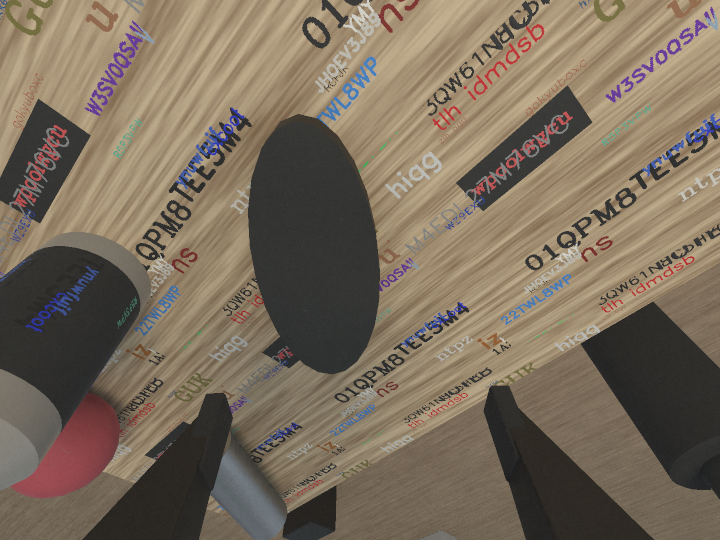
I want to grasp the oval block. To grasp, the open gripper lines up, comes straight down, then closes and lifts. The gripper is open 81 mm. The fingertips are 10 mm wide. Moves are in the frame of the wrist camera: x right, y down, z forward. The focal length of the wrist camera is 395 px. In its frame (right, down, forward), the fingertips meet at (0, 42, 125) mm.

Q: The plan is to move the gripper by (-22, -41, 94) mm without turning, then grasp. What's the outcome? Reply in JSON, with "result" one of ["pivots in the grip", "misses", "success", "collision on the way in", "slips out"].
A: {"result": "success"}
